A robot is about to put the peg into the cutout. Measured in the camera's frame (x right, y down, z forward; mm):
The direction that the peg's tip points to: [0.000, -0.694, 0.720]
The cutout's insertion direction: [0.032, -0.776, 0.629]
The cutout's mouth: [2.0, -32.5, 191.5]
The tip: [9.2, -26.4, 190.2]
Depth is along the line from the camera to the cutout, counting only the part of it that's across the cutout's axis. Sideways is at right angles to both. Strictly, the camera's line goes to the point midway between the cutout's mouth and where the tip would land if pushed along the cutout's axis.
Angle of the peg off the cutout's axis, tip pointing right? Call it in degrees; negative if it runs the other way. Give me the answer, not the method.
-2

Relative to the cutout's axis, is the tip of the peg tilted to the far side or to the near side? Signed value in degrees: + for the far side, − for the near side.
+7

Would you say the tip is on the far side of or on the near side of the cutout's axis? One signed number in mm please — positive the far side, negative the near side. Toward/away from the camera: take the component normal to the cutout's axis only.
+2.9

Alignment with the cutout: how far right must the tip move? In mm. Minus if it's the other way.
-7.3
